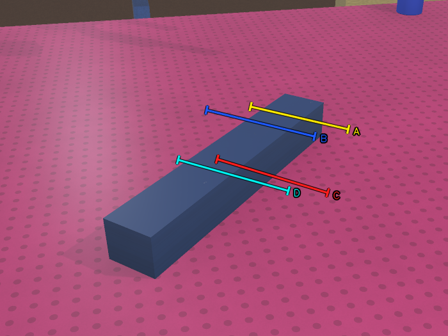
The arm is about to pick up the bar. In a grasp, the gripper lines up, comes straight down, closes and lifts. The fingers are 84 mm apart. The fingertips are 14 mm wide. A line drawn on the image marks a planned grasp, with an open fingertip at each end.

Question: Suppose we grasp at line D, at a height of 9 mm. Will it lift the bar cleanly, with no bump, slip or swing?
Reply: Yes
